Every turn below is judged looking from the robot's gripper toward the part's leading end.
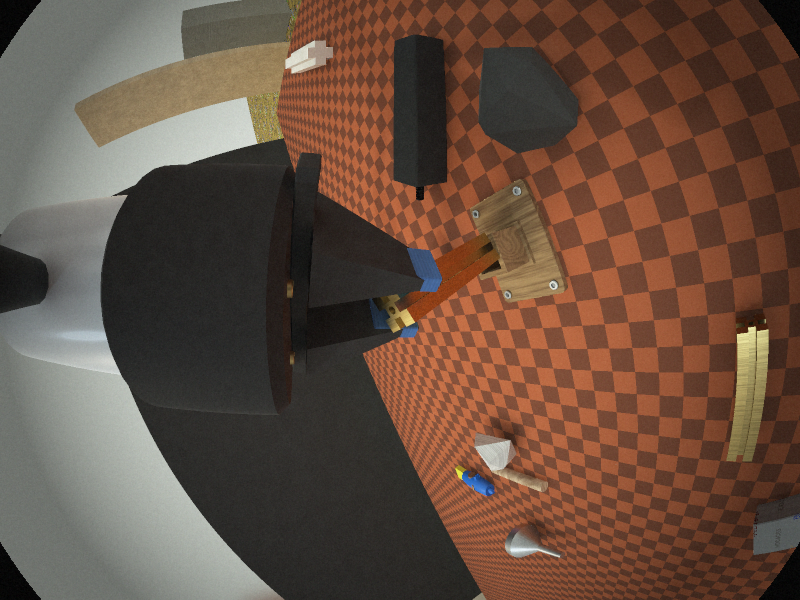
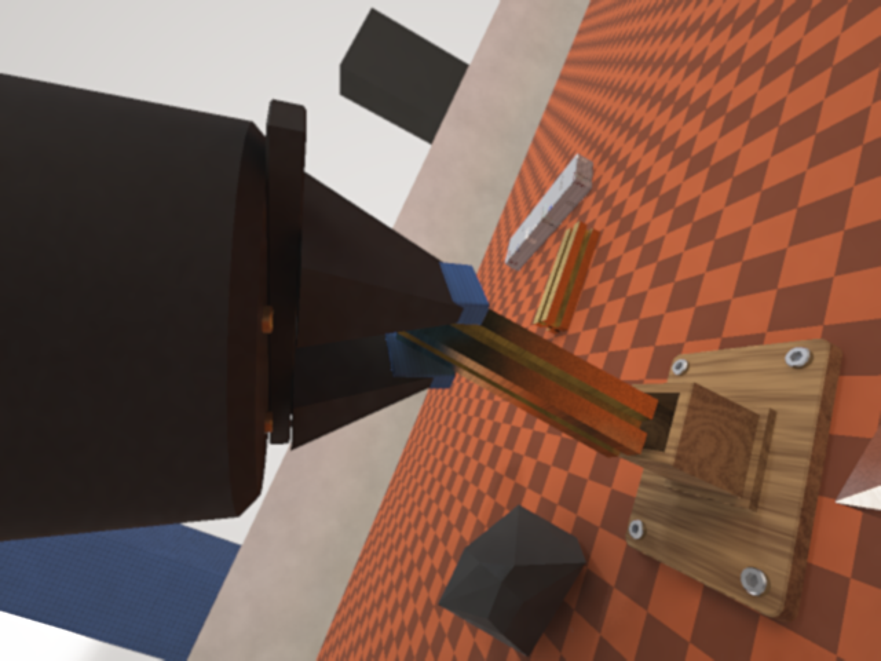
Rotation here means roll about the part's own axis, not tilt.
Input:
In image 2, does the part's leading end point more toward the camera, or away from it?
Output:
Away
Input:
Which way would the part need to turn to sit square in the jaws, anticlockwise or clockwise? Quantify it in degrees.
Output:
Anticlockwise, 26.5°
